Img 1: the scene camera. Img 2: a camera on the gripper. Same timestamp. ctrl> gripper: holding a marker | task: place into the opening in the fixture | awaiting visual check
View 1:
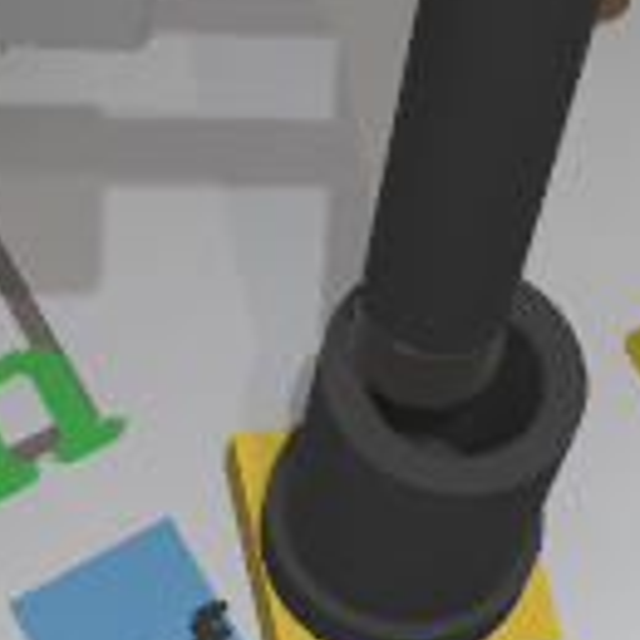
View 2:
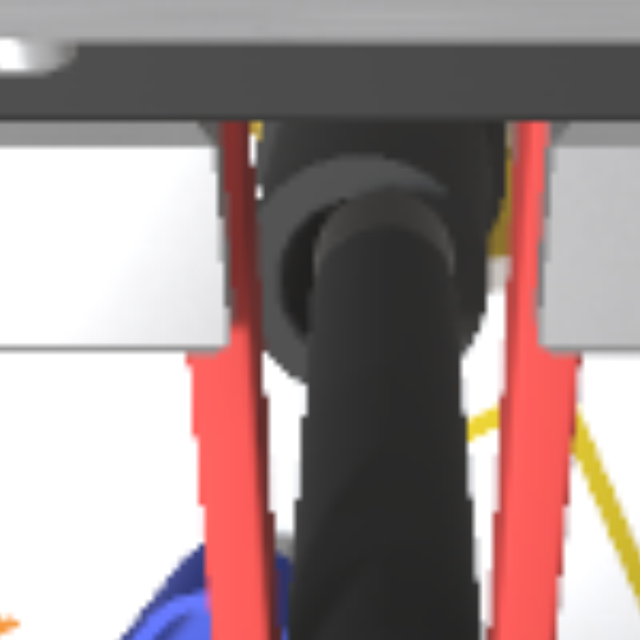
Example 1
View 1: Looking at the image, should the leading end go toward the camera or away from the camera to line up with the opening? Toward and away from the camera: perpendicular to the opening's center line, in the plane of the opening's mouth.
Toward

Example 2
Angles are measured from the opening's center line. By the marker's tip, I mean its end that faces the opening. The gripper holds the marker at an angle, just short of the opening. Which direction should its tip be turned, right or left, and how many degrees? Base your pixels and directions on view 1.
Left, 2 degrees

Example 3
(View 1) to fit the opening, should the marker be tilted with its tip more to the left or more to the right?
left

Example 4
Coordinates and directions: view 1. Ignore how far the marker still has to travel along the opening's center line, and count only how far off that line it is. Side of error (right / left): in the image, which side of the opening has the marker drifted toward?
Left

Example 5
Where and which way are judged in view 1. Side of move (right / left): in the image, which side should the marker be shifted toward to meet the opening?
Right

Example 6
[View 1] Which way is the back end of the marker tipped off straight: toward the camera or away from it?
The back end is tipped away from the camera.
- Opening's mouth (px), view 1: (455, 371)
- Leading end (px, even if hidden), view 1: (423, 348)
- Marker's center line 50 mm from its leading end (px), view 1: (495, 55)
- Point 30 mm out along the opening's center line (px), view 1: (507, 223)
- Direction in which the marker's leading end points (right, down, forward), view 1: [-0.18, 0.58, 0.79]
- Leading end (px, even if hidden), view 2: (384, 259)
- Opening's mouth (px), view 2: (364, 287)
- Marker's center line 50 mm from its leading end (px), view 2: (384, 477)
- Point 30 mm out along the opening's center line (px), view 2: (346, 414)
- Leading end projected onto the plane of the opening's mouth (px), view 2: (384, 257)
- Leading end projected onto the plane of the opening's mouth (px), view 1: (422, 351)

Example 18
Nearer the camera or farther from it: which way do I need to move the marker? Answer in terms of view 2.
Farther from it.
